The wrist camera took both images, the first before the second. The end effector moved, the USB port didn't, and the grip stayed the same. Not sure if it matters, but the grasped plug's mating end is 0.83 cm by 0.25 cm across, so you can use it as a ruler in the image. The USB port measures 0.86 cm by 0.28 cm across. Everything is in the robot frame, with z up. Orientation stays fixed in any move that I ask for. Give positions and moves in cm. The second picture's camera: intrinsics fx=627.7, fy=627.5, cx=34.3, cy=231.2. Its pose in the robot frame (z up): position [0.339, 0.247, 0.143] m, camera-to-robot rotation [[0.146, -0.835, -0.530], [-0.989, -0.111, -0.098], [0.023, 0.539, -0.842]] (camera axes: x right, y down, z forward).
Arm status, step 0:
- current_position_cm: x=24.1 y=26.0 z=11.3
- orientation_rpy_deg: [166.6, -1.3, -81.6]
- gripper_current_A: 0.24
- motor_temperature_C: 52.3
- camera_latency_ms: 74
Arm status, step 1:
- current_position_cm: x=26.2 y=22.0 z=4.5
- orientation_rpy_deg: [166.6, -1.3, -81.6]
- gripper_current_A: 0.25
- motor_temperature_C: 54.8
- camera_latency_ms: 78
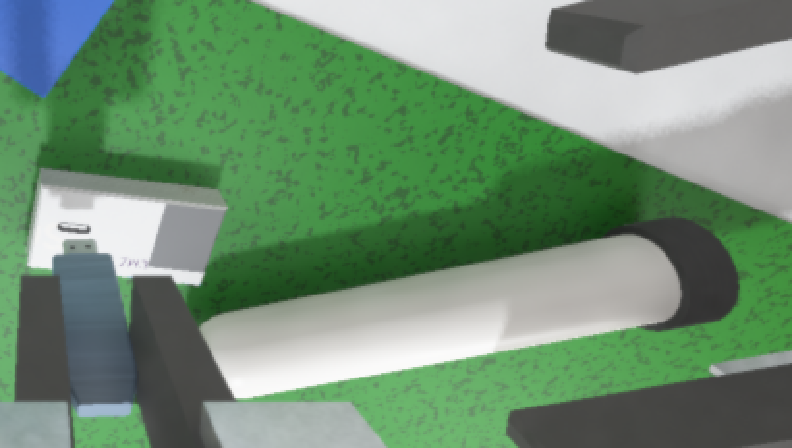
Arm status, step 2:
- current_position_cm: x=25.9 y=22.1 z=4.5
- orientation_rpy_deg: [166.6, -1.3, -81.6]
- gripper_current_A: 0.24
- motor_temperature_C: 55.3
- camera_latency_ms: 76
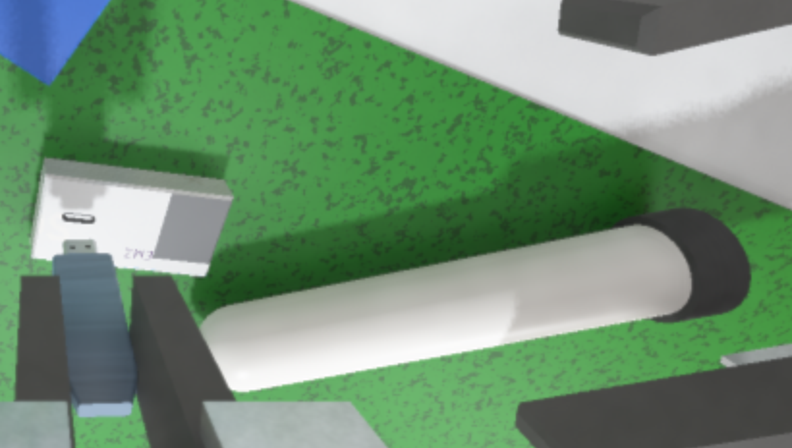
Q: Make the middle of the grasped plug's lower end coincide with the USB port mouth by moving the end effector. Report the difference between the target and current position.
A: x=0.2 y=0.0 z=-0.8

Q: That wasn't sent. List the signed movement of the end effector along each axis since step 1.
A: x=-0.3 y=0.1 z=0.0

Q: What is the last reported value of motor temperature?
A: 55.3 C
